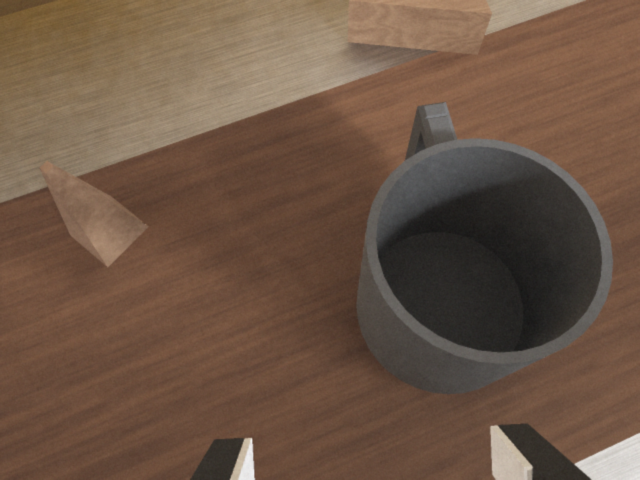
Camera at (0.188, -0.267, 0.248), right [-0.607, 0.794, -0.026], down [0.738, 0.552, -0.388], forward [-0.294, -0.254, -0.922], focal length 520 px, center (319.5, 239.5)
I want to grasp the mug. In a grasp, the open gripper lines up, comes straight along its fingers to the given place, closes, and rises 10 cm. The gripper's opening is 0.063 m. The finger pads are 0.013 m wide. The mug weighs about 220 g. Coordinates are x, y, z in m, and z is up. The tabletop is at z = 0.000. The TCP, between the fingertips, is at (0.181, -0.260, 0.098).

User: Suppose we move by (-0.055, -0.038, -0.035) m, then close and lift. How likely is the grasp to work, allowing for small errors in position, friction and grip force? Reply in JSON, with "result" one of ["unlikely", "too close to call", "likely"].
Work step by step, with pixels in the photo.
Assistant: Open fingertips: (283, 266) and (450, 258)
Their height above the table: 0.064 m
Way in: clear.
The fingers overlap it by 0.024 m from their tips.
Width at the pads: 0.005 m
Once gripped, the pads press on it about 10° from head-on.
Weight: about 220 g
Center of mass: (453, 271)
The pads can hold that.
Answer: {"result": "likely"}
